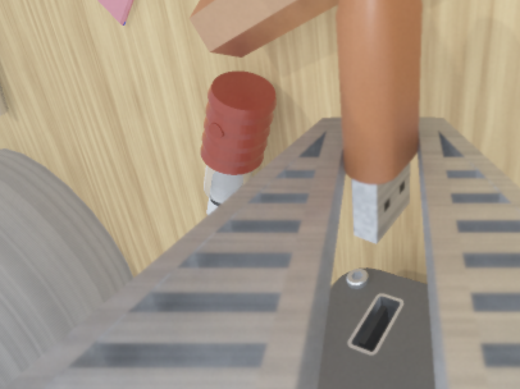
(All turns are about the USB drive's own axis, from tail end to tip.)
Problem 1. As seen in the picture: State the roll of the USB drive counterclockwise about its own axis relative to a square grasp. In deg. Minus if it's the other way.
-28
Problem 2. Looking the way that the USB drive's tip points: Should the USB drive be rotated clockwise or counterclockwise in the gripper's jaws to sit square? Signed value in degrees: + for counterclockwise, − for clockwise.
28
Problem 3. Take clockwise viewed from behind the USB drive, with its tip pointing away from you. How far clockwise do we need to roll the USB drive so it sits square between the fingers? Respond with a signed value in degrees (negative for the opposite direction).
-28
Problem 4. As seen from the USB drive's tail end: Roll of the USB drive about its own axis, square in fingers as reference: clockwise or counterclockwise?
Clockwise
